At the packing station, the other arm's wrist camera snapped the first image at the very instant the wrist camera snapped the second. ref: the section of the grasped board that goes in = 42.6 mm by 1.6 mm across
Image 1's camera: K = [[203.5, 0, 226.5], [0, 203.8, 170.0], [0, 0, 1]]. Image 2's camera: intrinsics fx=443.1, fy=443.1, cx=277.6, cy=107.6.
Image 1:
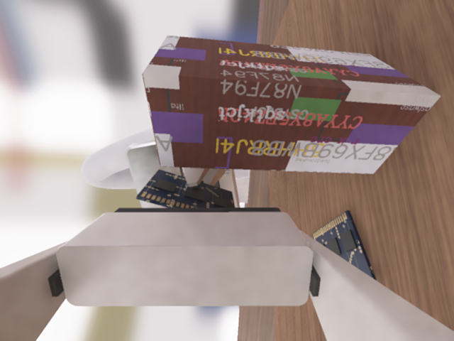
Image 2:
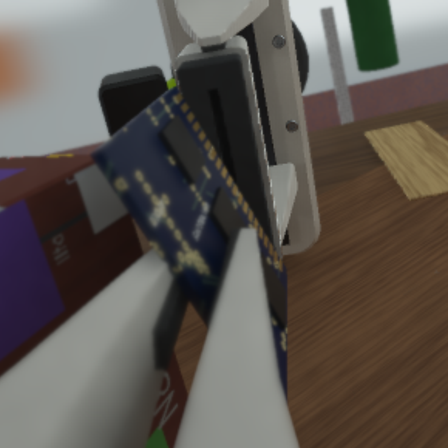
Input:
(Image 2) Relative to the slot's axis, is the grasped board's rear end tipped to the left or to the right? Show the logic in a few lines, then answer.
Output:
Leading end at (230,183)
30 mm back along its center line: (202,283)
If it were straight, that would be at (224,291)
The difference has a component of 22.5 px to the left
At about 7.99 px/mm, that's 22.5 / 7.99 = 2.8 mm
Its rear end leans asin(2.8 / 30) = 5° that way, so its leading end points to the right
Answer: Left
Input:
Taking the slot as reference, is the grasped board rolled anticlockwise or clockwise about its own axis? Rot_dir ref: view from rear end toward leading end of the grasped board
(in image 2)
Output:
Anticlockwise
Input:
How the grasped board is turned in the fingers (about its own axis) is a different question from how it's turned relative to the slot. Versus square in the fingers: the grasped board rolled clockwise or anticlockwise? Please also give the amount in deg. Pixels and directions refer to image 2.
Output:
Anticlockwise, 29°
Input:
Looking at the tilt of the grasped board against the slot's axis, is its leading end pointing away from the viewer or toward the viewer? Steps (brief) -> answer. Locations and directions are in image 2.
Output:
If it were straight, the grasped board would be seen about 27° from end-on
It's seen about 25° from end-on
Its rear end leans 27 - 25 = 2° toward the viewer, so its leading end points away from the viewer
Answer: Away
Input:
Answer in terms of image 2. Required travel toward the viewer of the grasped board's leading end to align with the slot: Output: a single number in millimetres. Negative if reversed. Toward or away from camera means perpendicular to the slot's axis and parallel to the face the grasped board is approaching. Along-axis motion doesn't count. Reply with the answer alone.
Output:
-6.0
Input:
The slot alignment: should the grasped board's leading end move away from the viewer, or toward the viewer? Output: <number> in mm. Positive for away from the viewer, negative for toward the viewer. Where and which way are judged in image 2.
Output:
6.0
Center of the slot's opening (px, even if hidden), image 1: (199,225)
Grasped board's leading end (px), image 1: (189,212)
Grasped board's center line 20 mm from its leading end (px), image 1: (193,191)
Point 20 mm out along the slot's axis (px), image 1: (205,202)
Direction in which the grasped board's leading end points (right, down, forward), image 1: [0.06, 0.32, -0.95]
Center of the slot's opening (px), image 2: (231,182)
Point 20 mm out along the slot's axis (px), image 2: (228,232)
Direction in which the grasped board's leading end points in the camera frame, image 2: [0.02, -0.25, 0.97]
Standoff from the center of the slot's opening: 12.9 mm
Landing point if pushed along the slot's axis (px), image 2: (232,157)
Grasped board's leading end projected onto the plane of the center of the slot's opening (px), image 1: (182,228)
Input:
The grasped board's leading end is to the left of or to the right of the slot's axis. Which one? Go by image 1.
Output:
Left
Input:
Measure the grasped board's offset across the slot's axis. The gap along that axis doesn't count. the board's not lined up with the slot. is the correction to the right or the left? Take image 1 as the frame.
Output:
to the right
